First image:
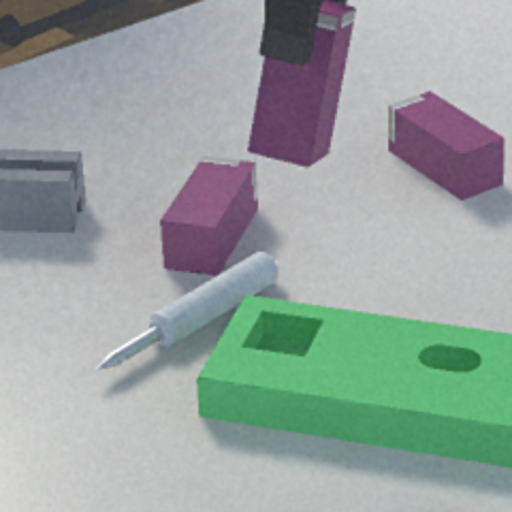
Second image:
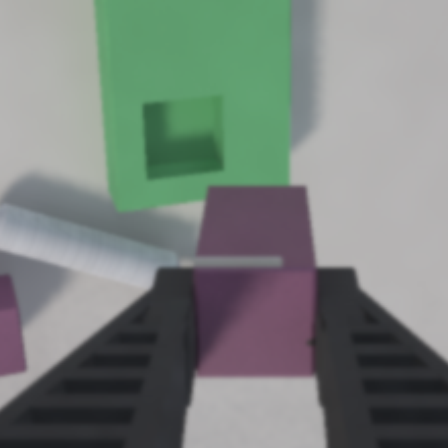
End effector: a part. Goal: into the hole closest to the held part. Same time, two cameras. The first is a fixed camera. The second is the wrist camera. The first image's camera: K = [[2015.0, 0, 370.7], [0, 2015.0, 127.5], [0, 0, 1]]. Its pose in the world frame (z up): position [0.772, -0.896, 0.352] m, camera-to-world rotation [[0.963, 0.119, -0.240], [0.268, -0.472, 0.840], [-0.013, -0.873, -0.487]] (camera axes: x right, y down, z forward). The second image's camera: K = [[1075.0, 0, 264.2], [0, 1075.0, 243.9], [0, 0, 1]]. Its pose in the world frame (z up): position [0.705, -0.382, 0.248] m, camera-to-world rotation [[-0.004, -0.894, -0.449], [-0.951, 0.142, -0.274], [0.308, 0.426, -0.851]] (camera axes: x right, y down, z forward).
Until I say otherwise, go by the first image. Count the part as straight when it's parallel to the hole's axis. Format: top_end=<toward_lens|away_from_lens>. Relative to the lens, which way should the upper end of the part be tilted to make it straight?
top_end=toward_lens
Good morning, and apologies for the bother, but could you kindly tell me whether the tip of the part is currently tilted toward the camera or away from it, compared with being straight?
Toward
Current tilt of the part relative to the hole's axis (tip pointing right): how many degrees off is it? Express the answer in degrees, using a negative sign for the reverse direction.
-12
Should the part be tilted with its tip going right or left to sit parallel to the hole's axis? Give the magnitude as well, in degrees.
right, 12 degrees
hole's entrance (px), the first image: (283, 333)
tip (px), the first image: (288, 154)
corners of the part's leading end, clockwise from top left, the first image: (249, 152), (269, 141), (325, 155), (308, 167)
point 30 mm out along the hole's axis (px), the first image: (279, 246)
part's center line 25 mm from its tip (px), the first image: (304, 67)
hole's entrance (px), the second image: (184, 138)
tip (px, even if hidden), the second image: (257, 231)
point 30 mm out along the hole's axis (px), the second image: (218, 186)
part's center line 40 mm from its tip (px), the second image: (255, 316)
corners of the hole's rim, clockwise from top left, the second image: (142, 103), (222, 94), (224, 170), (146, 180)
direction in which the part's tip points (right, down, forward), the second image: [0.00, -0.34, 0.94]
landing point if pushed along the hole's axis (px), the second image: (180, 125)
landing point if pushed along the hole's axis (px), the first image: (295, 333)
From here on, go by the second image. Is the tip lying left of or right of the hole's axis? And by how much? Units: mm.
left, 0.9 mm
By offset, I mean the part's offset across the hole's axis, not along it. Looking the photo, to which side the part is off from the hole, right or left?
Left
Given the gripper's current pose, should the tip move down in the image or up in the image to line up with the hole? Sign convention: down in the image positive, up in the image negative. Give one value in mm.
3.4
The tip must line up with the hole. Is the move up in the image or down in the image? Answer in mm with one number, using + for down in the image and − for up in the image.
3.4
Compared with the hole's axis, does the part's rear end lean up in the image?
yes
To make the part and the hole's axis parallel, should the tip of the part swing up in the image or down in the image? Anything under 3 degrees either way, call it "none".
up
